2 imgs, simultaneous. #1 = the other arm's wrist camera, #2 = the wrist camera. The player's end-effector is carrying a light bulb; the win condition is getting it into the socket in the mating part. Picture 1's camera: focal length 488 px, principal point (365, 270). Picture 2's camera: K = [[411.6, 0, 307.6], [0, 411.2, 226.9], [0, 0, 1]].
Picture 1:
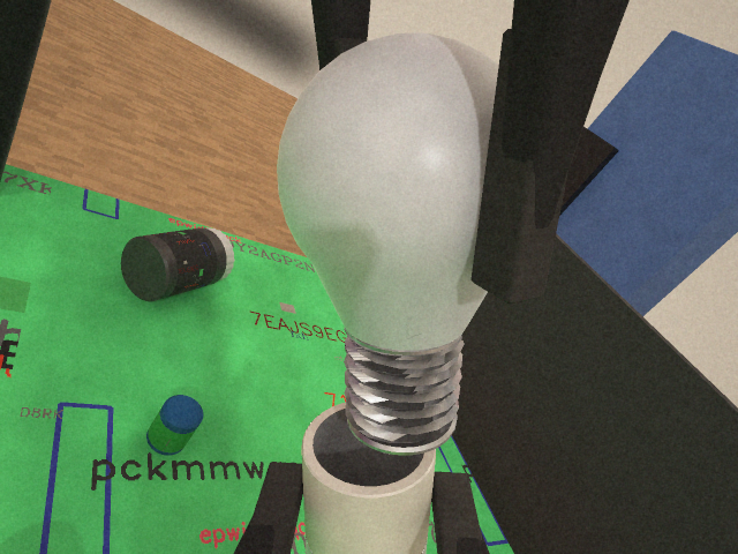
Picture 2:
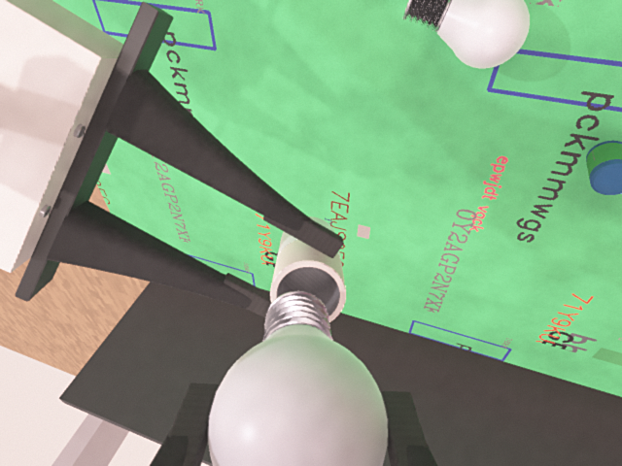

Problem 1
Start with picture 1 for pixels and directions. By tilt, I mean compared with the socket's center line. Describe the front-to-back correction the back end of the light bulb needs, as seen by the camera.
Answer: Leaning toward the camera

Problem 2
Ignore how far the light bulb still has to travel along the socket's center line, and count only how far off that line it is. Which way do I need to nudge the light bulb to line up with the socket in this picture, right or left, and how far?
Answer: Left, 7.3 mm

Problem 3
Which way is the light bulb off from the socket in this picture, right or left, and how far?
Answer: Right, 7.3 mm
